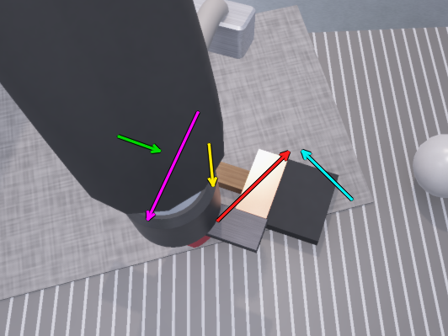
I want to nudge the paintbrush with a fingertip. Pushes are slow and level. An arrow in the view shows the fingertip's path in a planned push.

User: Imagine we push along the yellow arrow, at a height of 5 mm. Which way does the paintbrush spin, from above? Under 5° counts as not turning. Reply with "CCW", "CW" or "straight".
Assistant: CCW
